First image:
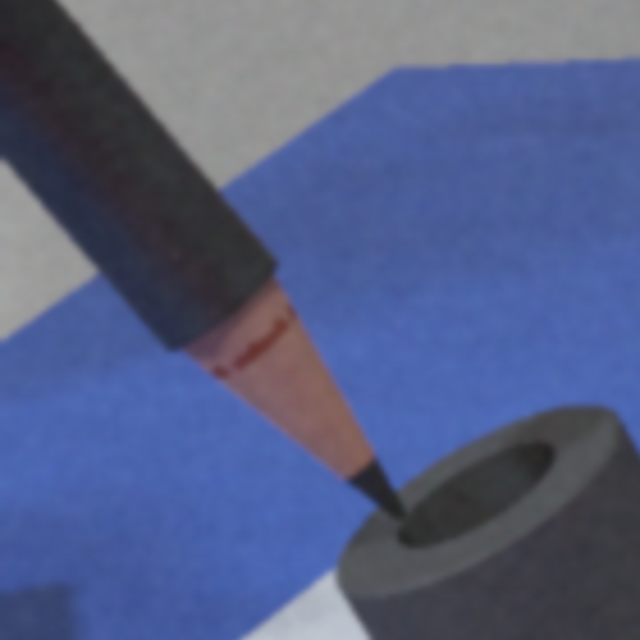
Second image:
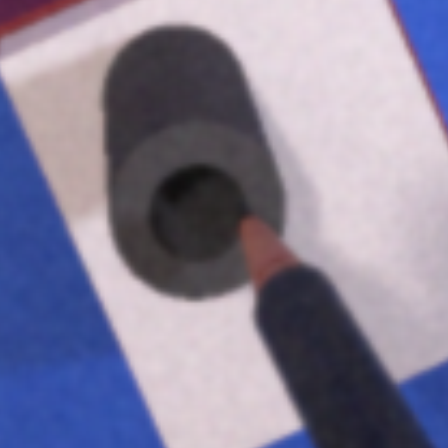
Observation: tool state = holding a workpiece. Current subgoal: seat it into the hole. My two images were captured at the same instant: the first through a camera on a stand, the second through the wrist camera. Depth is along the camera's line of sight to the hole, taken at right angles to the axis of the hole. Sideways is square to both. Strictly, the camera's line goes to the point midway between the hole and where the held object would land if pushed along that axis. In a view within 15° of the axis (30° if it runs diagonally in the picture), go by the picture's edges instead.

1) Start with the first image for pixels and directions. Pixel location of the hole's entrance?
[476, 494]

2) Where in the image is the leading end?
[402, 517]

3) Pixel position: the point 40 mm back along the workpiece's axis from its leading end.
[77, 135]

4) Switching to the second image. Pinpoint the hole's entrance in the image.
[198, 213]

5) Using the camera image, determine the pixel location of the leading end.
[238, 205]

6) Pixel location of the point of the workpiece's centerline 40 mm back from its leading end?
[353, 411]

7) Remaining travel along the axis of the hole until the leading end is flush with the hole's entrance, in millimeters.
1.8 mm

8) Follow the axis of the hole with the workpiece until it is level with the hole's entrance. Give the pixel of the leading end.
[237, 198]

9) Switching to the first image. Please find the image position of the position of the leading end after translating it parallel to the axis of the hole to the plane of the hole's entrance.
[413, 535]

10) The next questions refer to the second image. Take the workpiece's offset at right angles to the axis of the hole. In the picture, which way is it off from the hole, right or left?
right

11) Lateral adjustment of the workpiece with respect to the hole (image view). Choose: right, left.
Left

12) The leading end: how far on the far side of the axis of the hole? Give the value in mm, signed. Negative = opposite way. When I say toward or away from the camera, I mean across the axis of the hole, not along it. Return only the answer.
-0.6

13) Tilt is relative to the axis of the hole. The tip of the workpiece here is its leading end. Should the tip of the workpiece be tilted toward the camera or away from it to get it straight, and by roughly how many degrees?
Away from the camera, 3.8°

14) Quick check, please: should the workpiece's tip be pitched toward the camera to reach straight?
No

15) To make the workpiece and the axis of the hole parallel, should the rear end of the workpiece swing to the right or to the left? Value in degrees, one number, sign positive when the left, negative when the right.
8.9

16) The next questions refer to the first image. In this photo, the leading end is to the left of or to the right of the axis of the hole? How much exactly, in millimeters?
left, 5.8 mm

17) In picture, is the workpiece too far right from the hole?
No
